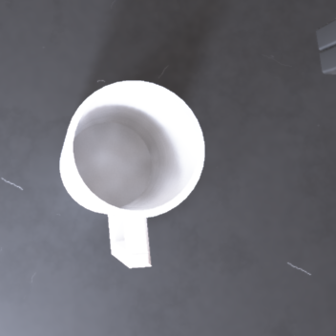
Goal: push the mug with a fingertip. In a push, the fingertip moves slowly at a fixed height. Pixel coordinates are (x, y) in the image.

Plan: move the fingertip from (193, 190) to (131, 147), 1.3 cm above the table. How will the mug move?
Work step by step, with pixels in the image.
In the image, it goes mostly left.
The center of mass is at (117, 168). Projected to the push's height, it's at (111, 171).
The push's line passes above the center of mass.
Pushing left, above the center of mass, turns it counterclockwise.
Answer: It slides, and turns counterclockwise by about 30° (seen from above).
